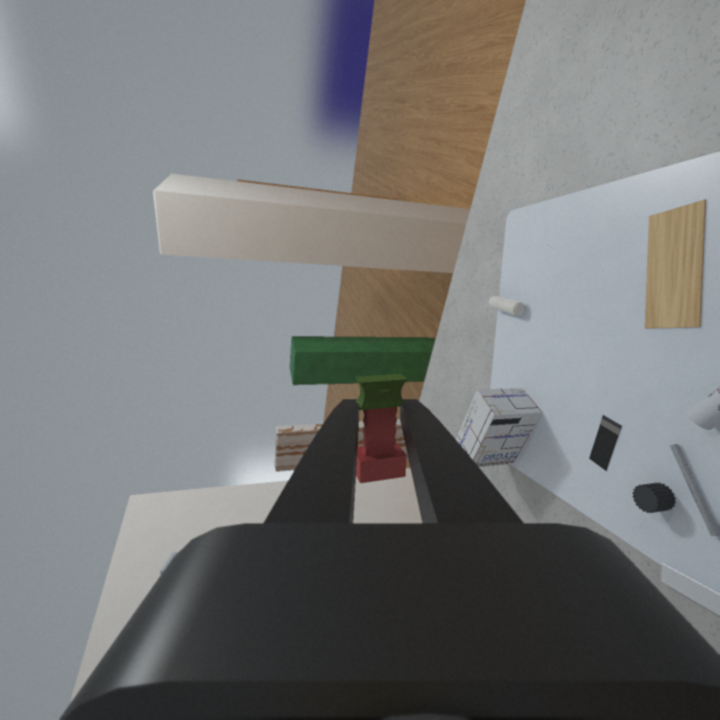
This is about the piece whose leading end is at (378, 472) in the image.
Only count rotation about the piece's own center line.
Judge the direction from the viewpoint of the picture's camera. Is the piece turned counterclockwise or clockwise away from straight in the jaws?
counterclockwise

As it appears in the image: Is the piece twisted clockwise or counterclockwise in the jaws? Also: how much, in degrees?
counterclockwise, 17°

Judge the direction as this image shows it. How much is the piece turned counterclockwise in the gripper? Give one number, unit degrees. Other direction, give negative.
17

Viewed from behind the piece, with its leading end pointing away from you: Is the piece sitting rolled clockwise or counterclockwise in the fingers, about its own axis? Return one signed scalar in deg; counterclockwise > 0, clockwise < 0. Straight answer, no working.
17
